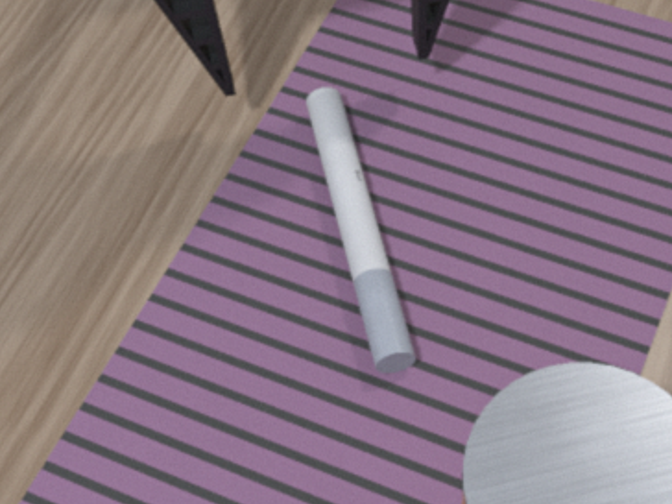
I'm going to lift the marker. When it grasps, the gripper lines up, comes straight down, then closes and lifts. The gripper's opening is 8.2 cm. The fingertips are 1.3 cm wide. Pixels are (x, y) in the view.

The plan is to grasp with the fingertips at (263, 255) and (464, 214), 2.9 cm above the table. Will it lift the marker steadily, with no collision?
No.
